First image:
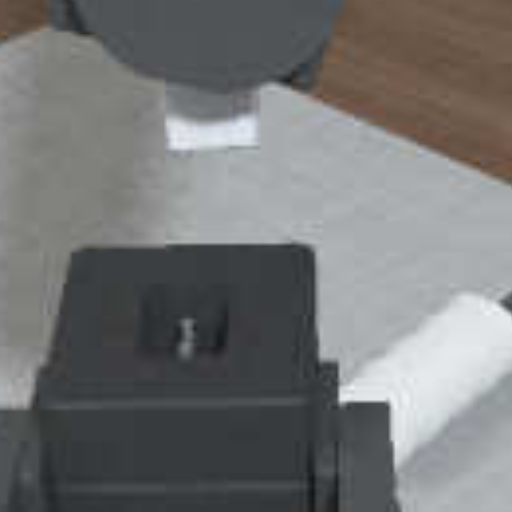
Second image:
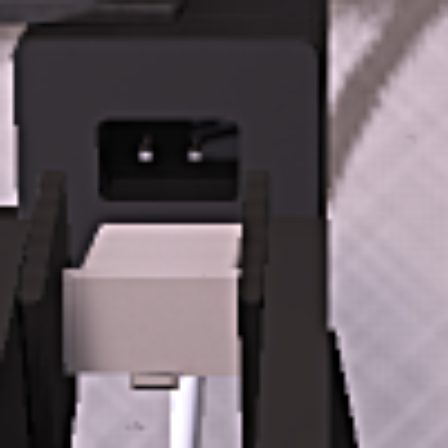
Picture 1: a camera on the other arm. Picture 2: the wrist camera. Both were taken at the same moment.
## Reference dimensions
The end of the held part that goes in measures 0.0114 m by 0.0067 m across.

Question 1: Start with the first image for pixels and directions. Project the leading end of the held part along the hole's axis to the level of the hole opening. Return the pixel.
(225, 306)
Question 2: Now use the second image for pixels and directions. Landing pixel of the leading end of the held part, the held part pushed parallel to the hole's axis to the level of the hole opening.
(189, 197)
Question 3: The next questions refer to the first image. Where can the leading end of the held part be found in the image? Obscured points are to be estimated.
(216, 118)
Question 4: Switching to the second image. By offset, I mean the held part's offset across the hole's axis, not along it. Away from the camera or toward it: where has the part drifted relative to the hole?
Away from it
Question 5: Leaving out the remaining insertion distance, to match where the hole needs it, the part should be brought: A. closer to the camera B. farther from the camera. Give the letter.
A
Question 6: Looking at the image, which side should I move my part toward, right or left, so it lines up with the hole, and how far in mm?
Left, 2.4 mm
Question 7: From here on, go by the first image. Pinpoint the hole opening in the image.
(184, 317)
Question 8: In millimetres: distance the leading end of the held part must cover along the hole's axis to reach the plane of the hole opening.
16.9 mm
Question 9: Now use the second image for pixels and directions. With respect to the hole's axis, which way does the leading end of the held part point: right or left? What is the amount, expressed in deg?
Right, 2°
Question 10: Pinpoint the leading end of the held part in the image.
(173, 265)
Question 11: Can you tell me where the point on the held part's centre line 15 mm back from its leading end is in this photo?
(154, 323)
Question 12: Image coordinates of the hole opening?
(168, 160)
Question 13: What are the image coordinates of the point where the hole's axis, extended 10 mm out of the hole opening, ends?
(158, 197)
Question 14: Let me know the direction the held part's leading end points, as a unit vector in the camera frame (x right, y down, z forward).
[0.05, -0.17, 0.98]
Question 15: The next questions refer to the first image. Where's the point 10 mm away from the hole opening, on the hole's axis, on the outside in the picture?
(178, 207)
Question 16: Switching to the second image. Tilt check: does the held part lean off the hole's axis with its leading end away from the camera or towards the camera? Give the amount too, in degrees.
Away, 3°
